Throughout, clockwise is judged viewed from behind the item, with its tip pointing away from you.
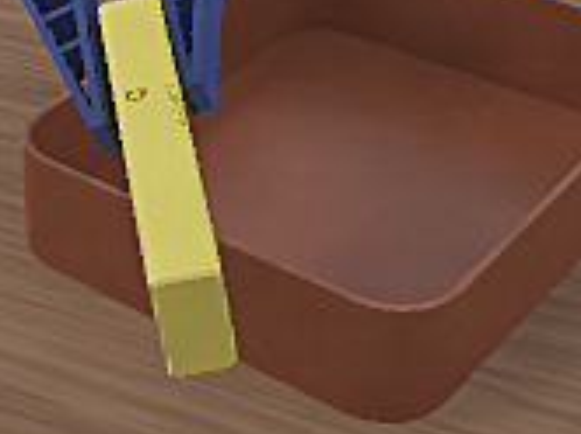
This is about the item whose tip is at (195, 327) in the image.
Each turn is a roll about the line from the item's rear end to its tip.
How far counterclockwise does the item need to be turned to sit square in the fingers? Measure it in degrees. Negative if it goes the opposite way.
-16
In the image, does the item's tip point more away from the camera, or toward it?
Toward
